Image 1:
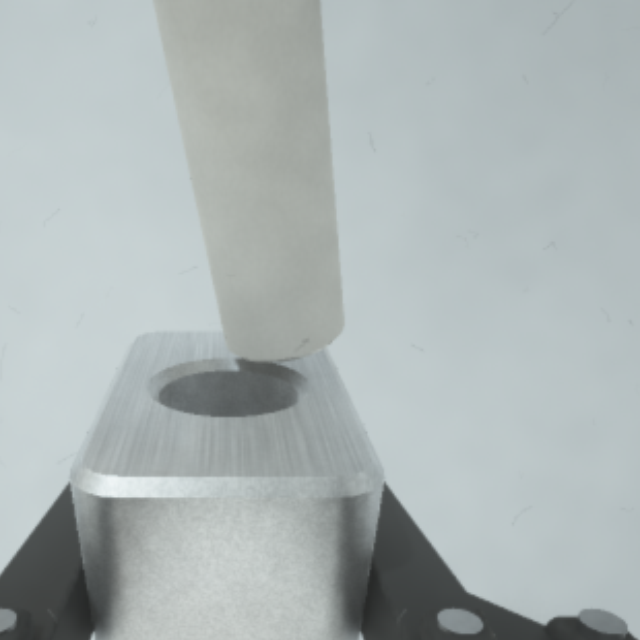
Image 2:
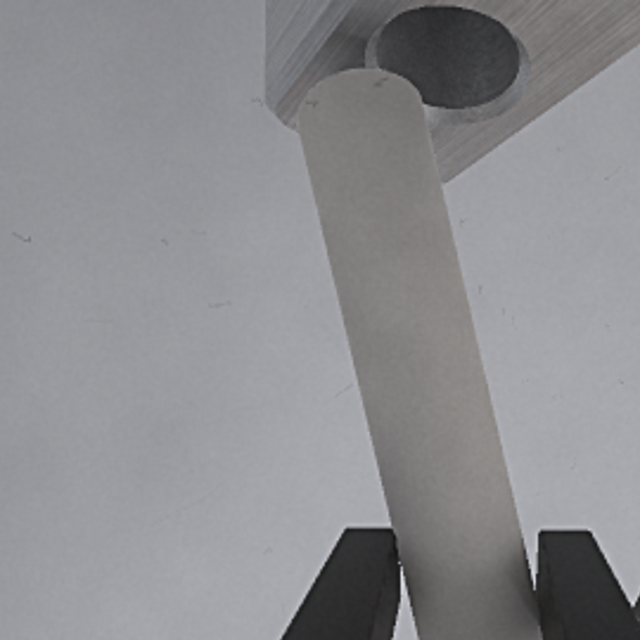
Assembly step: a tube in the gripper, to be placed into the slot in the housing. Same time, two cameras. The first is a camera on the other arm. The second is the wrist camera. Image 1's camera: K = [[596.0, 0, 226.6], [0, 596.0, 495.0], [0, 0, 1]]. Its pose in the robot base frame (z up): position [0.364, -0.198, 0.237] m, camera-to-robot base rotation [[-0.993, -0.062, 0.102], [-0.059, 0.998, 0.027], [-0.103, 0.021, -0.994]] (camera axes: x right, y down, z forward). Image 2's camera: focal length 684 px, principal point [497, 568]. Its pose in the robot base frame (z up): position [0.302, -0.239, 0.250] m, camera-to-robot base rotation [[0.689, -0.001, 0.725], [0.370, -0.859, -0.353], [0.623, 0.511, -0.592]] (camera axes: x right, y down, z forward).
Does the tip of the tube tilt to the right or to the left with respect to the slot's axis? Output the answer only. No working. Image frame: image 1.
Right

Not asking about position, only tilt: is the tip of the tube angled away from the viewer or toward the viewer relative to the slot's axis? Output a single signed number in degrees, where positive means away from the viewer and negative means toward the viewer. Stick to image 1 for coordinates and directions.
+9

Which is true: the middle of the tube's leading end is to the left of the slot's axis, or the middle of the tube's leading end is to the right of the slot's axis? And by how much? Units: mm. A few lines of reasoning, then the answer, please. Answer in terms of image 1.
Tip at [284, 336], slot at [228, 384]
Gap along the axis ≈ 4.4 mm
Pushed straight in, it lands at [283, 361]
Its miss has a component of 54.1 px to the right
Scale that way ≈ 6.02 px/mm
Offset = 54.1 / 6.02 = 9.0 mm
So: Right, 9.0 mm

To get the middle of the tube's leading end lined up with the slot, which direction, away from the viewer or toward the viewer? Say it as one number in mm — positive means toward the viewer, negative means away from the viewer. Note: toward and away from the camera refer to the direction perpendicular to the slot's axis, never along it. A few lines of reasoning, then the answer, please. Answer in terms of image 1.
Image 1: tip at [284, 336], slot at [228, 384]
Image 2: tip at [359, 109], slot at [448, 72]
Let g be the gap along the axis, d the offset away from image 1's camera, and s the offset to the right in image 1
s ≈ 9.0 mm
In image 1 it looks 8.0 mm out along the axis: 0.94 g + 0.35 d - 0.02 s = 8.0
In image 2 it looks -14.1 mm across the axis (right is positive): -0.62 d - 0.79 s = -14.1
Solving: g = 4.5 mm, d = 11.3 mm
So: +11.3
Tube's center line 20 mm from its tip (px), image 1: [266, 212]
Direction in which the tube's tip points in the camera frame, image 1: [0.19, 0.76, 0.62]
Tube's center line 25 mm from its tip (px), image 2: [395, 264]
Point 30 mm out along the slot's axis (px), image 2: [446, 265]
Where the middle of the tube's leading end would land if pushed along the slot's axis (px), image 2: [359, 82]
